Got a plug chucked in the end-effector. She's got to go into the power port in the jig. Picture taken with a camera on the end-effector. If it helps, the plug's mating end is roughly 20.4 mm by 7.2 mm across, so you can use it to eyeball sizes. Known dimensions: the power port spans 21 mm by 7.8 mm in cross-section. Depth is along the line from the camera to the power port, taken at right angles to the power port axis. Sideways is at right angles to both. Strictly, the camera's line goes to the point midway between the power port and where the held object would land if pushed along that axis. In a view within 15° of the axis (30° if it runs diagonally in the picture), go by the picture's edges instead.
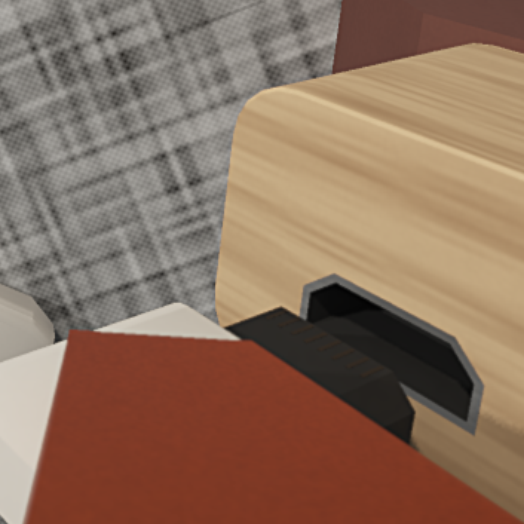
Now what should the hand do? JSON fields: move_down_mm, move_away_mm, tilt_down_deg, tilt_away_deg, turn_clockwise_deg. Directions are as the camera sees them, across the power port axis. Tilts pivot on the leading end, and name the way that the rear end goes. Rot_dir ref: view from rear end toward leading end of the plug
{"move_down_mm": 0.0, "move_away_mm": 0.2, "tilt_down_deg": 0, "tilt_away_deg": 0, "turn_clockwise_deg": 0}
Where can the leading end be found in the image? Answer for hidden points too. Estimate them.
(331, 365)
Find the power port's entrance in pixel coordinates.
(385, 341)
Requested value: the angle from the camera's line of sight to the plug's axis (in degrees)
44
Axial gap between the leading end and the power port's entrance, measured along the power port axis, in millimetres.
9.7 mm
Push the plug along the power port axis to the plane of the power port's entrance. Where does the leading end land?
(387, 341)
